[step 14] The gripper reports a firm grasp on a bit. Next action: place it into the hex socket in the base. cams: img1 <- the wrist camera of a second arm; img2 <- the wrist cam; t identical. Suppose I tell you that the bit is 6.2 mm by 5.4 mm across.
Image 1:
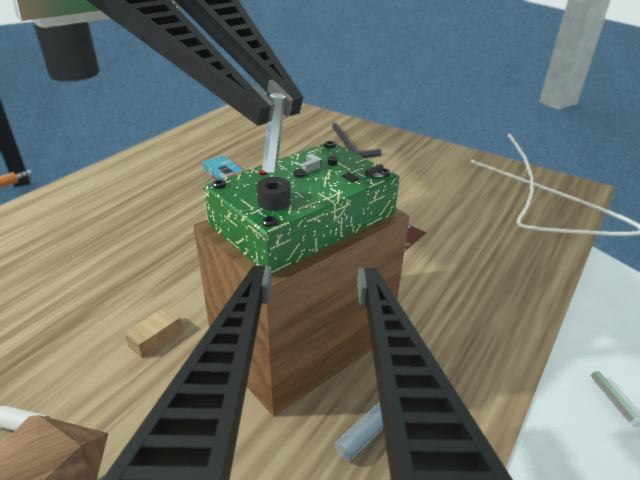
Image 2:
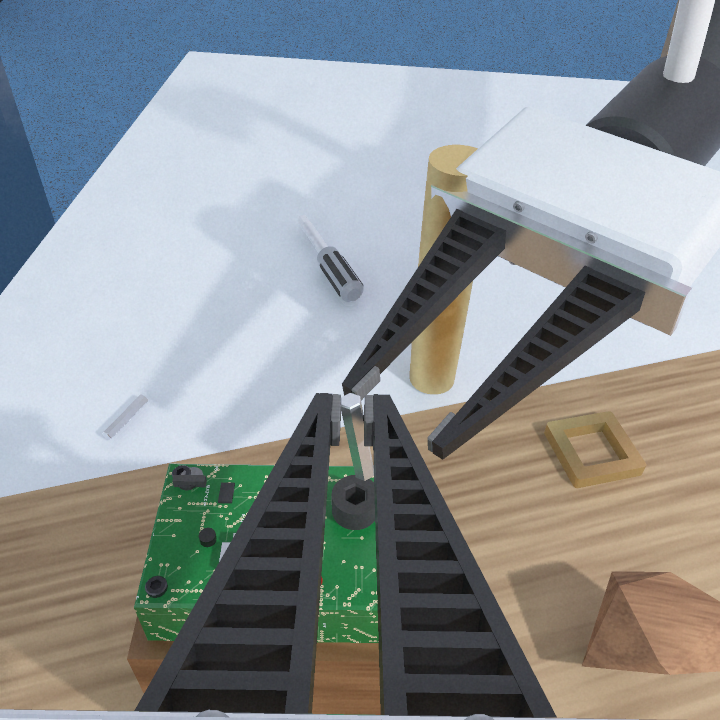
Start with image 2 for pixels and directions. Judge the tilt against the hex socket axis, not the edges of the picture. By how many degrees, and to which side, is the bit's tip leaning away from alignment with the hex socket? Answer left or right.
9 degrees, right
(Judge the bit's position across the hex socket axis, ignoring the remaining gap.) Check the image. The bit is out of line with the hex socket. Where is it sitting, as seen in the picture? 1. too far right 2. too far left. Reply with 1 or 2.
1
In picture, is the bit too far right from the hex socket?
Yes
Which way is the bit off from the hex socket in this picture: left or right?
right
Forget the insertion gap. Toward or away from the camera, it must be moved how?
Toward the camera
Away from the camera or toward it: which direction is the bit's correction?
Toward the camera.
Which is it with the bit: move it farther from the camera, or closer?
Move it closer to the camera, 1.6 mm.
